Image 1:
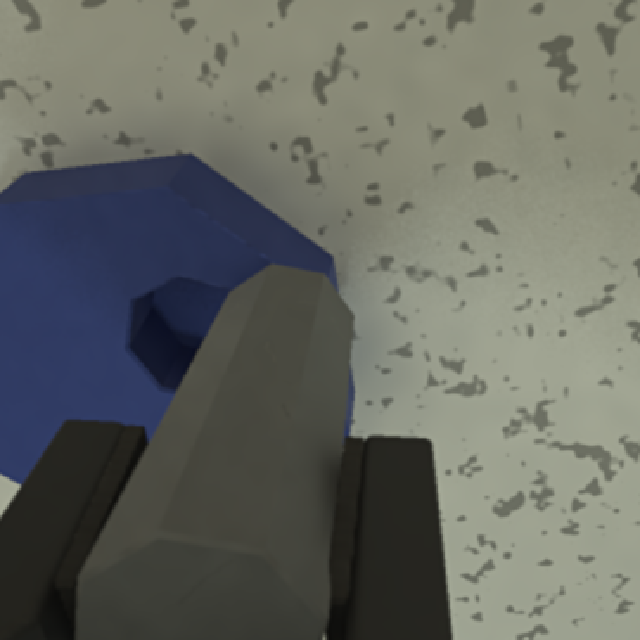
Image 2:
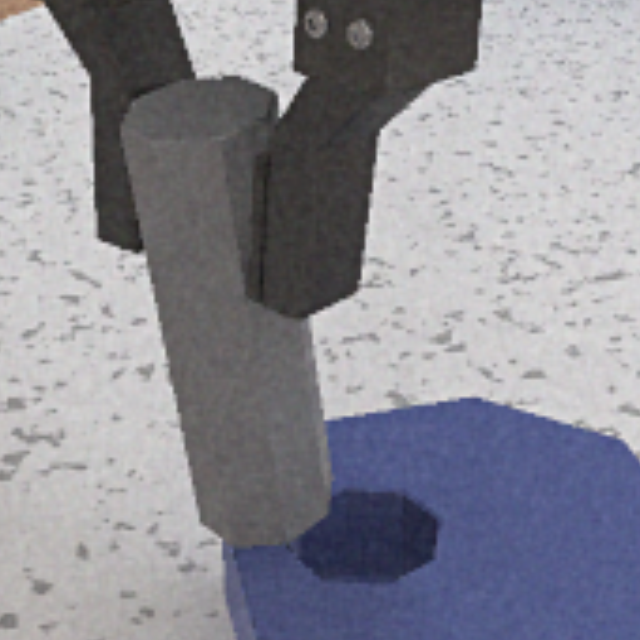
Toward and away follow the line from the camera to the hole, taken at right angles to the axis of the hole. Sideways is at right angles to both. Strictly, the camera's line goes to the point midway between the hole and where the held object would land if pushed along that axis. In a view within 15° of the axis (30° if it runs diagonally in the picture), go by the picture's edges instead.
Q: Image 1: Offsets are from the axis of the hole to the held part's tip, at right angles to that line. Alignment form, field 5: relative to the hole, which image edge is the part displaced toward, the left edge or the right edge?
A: Right edge

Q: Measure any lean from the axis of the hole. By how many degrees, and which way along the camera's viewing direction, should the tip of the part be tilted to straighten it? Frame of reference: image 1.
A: 8° toward the camera

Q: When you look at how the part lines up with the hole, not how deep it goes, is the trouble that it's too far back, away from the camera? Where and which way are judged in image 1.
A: No

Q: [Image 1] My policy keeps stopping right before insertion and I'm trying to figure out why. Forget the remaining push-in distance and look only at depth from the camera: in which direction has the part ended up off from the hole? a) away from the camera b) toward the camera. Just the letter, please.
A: b

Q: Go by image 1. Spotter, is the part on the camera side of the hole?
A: Yes
